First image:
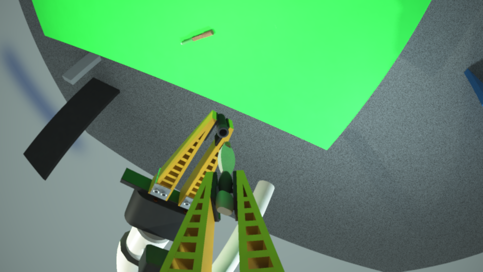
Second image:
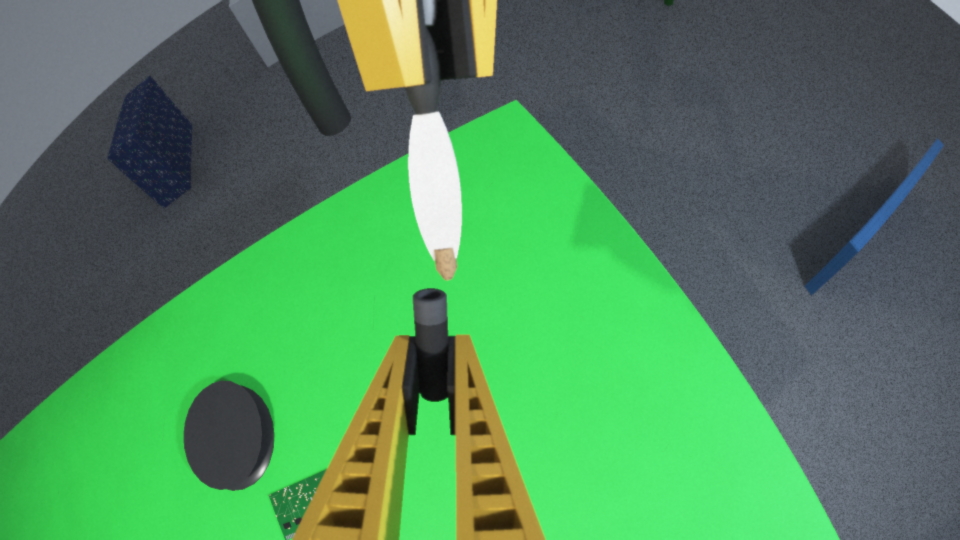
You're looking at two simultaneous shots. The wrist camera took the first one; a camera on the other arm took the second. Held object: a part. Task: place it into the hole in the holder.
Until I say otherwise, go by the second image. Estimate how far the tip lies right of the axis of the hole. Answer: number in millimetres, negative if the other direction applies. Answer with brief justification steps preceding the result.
Tip at (448, 278), hole at (429, 294)
Gap along the axis ≈ 5.9 mm
Pushed straight in, it lands at (448, 300)
Its miss has a component of 19.1 px right
Scale that way ≈ 4.02 px/mm
Offset = 19.1 / 4.02 = 4.8 mm
Answer: 4.8
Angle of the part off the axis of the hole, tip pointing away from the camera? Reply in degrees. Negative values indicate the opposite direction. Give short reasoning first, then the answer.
If it were straight, the part would be seen about 67° from end-on
It's seen about 63° from end-on
Its tail end leans 67 - 63 = 4° toward the camera, so its tip points away from the camera
Answer: 4
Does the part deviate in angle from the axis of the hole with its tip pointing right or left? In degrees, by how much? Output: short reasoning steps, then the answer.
Tip at (448, 278)
30 mm back along its center line: (431, 154)
If it were straight, that would be at (444, 151)
The difference has a component of 13.7 px left
At about 4.61 px/mm, that's 13.7 / 4.61 = 3.0 mm
Its tail end leans asin(3.0 / 30) = 6° that way, so its tip points right
Answer: 6° right
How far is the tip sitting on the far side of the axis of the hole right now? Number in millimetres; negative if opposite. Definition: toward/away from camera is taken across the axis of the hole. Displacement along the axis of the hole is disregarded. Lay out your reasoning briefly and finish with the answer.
The second image: tip at (448, 278), hole at (429, 294)
The first image: tip at (227, 142), hole at (223, 132)
Let g be the gap along the axis, d the offset away from the second image's camera, and s the offset to the right in the second image
s ≈ 4.8 mm
In the second image it looks 3.7 mm out along the axis: 0.91 g + 0.42 d - 0.01 s = 3.7
In the first image it looks 7.8 mm out along the axis: 0.41 g - 0.71 d + 0.57 s = 7.8
Solving: g = 5.9 mm, d = -3.8 mm
Answer: -3.8
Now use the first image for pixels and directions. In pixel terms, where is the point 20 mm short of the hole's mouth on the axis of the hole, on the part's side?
(225, 144)
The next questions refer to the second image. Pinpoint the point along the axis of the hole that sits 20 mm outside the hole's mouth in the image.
(425, 217)
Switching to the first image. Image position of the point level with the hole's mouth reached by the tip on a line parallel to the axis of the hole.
(226, 139)
